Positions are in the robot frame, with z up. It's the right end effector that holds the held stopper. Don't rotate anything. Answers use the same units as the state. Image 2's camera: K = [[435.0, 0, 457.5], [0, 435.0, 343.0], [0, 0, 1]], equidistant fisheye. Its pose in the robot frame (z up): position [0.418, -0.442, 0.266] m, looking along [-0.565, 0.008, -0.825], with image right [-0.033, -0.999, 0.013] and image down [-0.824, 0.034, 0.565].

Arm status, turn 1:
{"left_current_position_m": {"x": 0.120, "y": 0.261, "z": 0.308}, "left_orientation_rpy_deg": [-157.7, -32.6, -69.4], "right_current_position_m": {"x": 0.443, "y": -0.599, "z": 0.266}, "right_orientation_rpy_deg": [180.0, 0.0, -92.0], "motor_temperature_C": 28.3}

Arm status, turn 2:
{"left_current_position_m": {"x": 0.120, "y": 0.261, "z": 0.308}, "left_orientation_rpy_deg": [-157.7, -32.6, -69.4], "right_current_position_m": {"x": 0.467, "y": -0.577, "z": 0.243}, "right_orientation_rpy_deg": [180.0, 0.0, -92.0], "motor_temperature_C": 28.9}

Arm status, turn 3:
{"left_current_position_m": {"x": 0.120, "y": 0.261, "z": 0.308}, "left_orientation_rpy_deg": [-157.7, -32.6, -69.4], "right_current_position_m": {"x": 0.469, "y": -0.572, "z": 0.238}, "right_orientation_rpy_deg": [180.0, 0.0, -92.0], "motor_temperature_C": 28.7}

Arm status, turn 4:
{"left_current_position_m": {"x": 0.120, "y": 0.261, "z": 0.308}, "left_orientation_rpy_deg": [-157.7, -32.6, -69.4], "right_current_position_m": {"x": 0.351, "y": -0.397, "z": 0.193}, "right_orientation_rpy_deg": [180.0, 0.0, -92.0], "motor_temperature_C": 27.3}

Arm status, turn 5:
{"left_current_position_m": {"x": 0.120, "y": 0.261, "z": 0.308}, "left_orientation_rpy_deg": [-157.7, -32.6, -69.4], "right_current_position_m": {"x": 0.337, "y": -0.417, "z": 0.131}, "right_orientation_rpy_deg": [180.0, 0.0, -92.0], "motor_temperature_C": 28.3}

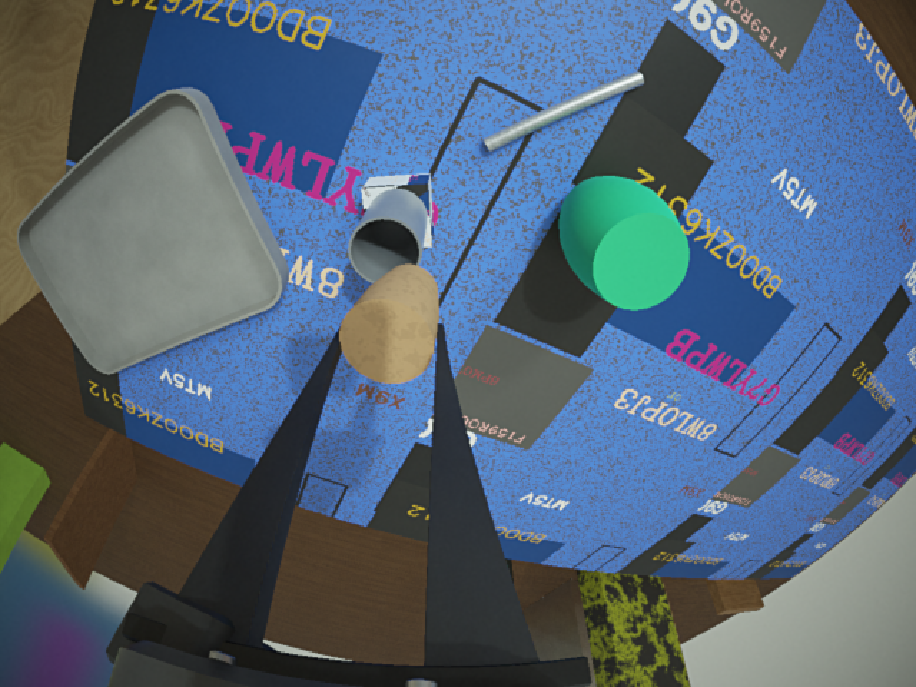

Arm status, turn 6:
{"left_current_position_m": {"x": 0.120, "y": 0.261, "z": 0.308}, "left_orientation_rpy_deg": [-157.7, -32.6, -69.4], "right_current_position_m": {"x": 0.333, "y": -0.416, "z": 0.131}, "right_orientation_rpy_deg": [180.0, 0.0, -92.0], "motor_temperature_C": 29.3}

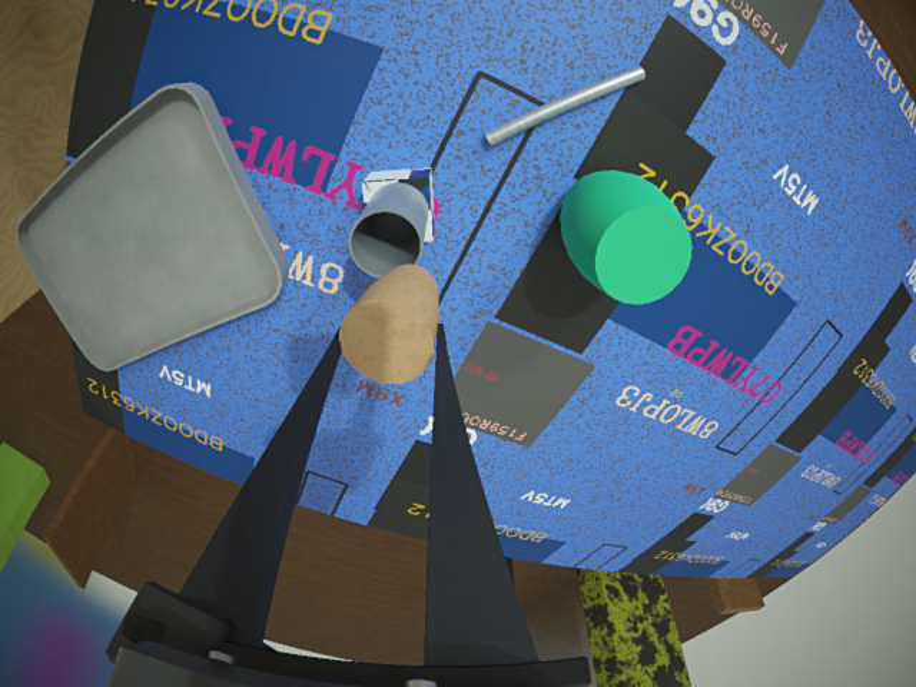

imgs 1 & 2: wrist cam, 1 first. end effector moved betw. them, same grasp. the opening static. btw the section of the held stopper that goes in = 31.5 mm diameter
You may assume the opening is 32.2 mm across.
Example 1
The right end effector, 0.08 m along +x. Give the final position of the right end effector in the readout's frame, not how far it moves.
{"x": 0.413, "y": -0.416, "z": 0.131}
